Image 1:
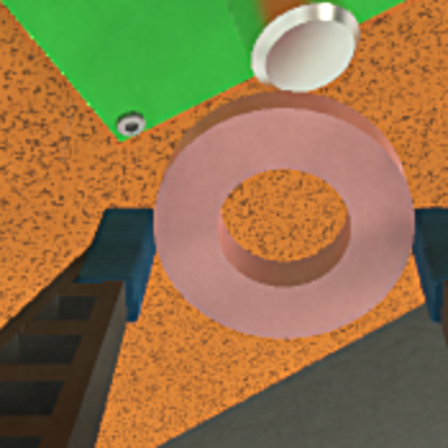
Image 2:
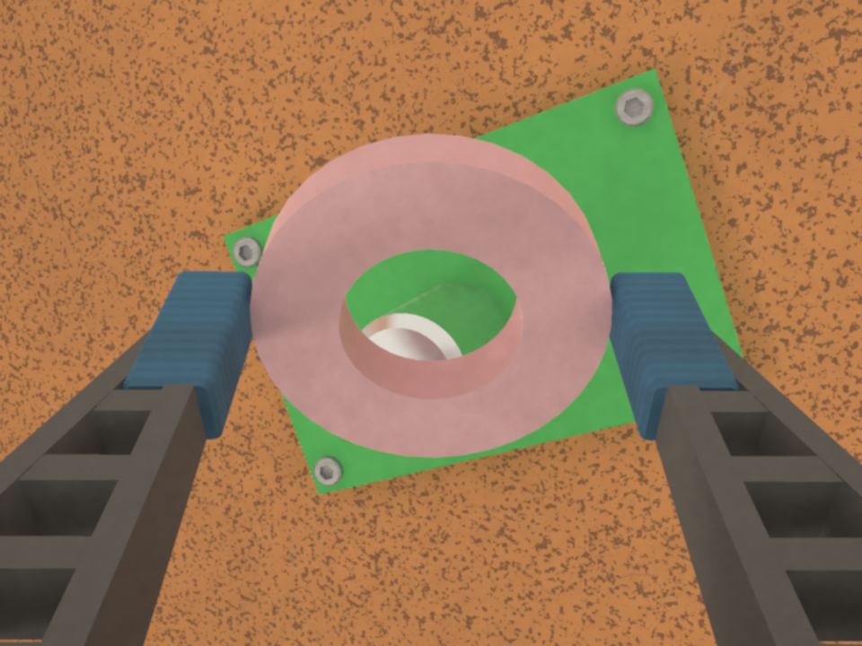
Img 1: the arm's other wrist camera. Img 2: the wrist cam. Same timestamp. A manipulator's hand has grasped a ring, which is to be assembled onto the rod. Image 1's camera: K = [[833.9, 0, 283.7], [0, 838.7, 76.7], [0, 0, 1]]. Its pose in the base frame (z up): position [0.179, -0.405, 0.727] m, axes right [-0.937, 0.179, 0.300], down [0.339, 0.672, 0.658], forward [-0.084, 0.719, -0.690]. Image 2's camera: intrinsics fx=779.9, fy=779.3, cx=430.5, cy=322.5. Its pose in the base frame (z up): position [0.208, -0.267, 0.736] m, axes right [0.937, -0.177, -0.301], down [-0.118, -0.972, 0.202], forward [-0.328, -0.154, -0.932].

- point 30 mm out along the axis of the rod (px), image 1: [370, 176]
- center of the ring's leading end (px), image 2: [431, 293]
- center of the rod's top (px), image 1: [310, 56]
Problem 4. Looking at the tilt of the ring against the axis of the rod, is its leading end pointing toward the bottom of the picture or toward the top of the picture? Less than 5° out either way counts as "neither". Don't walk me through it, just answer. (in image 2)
up
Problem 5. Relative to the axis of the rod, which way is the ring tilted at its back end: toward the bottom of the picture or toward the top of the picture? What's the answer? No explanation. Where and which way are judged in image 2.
down
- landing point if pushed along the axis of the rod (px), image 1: [256, 136]
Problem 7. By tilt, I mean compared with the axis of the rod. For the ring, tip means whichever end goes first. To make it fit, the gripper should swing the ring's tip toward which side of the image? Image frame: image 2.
Right
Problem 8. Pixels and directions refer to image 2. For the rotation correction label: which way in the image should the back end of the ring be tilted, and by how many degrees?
Left, 16.0°
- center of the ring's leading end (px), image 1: [284, 205]
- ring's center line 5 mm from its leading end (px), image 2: [431, 314]
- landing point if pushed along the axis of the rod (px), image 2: [465, 274]
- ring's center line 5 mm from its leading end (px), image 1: [284, 219]
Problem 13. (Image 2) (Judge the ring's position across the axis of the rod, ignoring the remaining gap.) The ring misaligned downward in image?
No
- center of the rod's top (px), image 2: [401, 379]
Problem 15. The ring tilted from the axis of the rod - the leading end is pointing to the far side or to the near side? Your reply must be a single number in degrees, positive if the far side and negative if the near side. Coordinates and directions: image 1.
27.6
